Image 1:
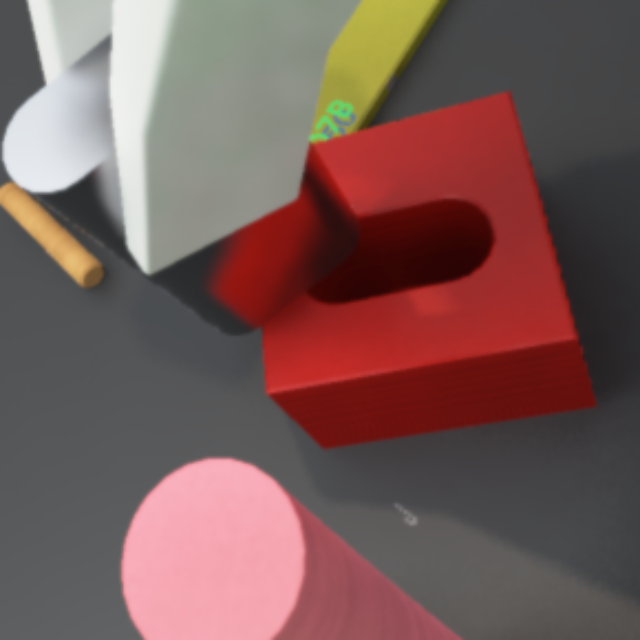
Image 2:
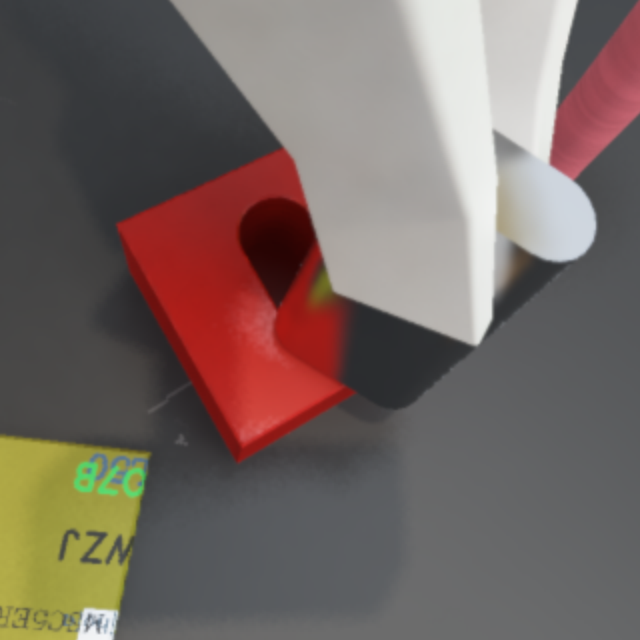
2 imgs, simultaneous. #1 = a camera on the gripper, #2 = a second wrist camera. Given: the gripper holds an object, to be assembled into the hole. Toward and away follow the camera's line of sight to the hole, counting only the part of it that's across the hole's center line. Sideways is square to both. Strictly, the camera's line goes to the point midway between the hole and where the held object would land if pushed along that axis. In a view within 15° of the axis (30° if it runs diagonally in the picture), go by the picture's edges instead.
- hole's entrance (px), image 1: (390, 249)
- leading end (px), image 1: (279, 264)
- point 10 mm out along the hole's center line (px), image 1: (373, 218)
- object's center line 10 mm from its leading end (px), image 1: (260, 244)
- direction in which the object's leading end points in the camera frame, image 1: [0.37, 0.39, 0.84]
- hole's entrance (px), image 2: (301, 270)
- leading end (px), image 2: (351, 349)
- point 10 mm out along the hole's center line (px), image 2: (306, 253)
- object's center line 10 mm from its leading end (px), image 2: (367, 329)
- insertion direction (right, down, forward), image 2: [-0.24, 0.33, 0.91]
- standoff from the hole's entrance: 3 mm
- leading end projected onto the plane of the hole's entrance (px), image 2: (349, 353)
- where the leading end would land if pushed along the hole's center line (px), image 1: (285, 271)

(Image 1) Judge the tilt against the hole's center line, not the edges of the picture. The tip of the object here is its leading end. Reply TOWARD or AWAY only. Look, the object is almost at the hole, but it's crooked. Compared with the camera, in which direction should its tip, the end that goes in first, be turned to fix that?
TOWARD

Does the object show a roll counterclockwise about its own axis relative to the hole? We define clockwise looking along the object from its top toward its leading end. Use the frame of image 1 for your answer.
yes

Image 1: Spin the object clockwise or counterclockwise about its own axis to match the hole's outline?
clockwise

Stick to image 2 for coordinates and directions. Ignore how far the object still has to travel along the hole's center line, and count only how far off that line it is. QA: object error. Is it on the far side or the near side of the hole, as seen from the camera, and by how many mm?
Near side, 10 mm

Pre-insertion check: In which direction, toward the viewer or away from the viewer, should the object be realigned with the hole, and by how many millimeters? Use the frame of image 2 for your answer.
Away from the viewer, 10 mm

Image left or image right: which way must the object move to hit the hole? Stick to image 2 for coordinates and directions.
Image left

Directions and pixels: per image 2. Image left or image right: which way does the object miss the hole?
Image right
